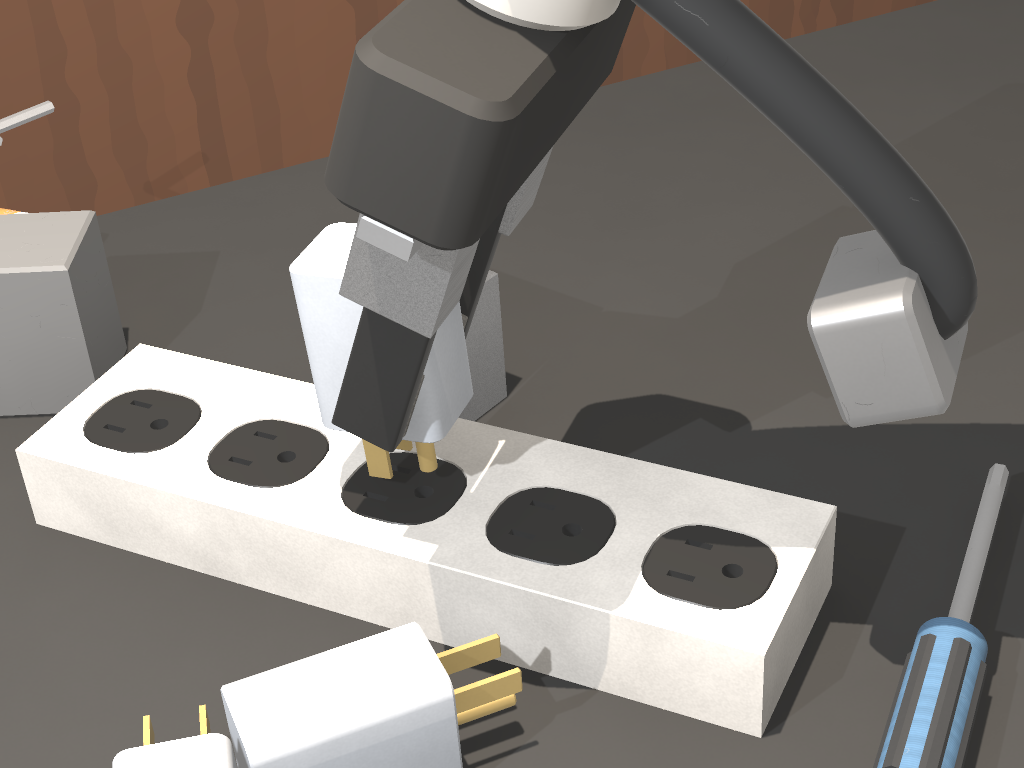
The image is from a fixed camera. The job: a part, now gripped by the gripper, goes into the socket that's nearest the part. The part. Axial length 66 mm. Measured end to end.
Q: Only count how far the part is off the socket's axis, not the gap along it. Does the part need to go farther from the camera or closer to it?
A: Closer to the camera, by 2.9 mm.
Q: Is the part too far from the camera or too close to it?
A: Too far from the camera, by 2.9 mm.
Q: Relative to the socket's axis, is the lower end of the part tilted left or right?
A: right
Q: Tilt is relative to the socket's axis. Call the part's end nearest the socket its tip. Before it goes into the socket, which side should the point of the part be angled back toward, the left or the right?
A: It should be angled back toward the left.
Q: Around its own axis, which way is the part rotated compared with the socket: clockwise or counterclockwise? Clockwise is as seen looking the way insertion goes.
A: counterclockwise
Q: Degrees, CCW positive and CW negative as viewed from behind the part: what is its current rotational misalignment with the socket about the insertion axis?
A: 4°
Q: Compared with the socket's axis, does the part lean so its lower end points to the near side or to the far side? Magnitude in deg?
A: near side, 1 deg
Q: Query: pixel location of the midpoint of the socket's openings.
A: [404, 486]
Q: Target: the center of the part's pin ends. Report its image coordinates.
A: [408, 465]
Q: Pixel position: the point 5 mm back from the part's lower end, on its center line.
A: [406, 450]
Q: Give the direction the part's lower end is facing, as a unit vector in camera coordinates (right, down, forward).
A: [0.11, 0.82, 0.55]
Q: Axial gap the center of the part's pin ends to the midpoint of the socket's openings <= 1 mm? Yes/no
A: no
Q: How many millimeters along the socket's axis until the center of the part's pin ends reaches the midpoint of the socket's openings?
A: 4.7 mm
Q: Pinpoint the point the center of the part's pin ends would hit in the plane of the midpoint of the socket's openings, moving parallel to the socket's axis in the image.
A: [410, 479]
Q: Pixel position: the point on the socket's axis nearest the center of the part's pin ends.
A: [402, 472]
